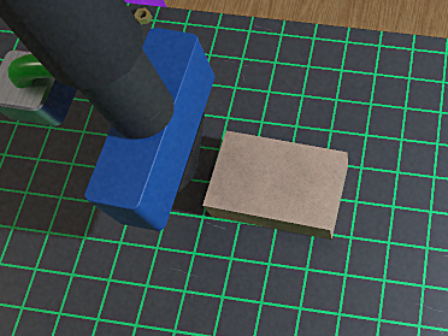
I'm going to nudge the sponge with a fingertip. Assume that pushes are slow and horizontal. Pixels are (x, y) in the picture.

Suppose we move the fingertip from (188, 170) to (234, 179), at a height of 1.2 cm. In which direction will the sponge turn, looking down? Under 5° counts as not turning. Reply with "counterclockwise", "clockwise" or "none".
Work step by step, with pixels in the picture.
In the picture, it goes mostly right.
The center of mass is at (278, 184).
The push's line passes through the center of mass.
Pushing right, through the center of mass, slides it with almost no turn.
Answer: none
